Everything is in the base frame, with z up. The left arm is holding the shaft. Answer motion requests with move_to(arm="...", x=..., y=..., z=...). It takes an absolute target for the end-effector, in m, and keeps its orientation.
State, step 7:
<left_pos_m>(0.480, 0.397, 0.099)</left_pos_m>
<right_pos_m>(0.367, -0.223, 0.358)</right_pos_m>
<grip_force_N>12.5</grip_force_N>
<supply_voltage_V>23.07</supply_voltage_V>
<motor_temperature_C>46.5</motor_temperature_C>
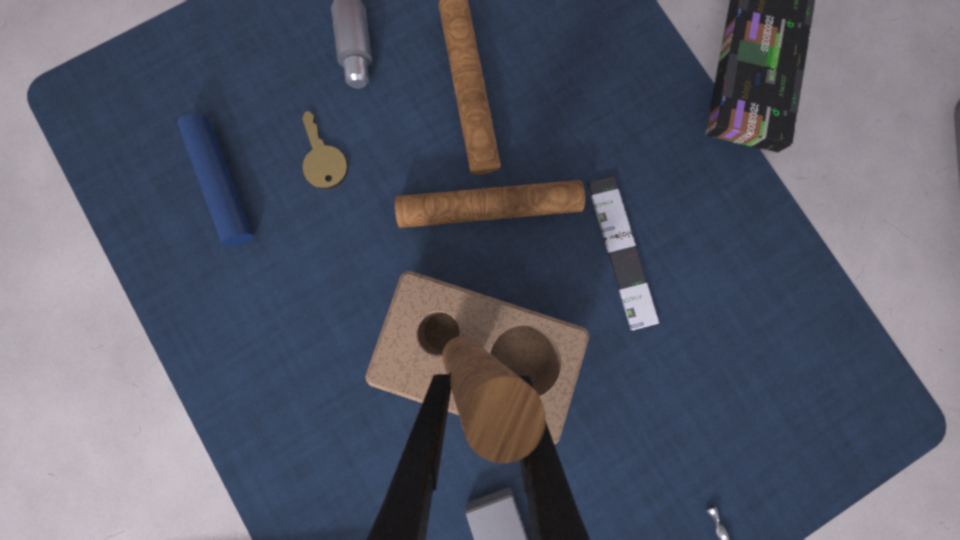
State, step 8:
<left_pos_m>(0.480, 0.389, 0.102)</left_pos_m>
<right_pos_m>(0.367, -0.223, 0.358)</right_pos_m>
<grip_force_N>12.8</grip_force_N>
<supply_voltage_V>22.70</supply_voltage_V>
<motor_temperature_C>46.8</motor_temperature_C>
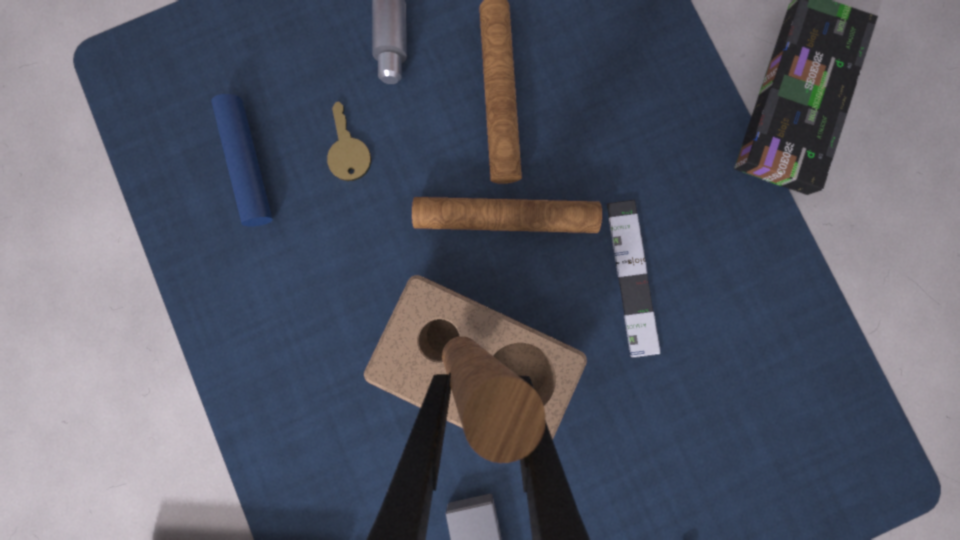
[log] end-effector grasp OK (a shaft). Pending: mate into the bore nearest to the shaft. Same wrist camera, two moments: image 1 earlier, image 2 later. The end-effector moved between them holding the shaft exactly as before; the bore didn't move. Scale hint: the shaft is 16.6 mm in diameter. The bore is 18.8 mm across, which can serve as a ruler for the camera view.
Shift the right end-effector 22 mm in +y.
move_to(arm="right", x=0.367, y=-0.201, z=0.358)

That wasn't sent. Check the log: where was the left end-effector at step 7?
(0.480, 0.397, 0.099)

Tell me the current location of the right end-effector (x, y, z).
(0.367, -0.223, 0.358)
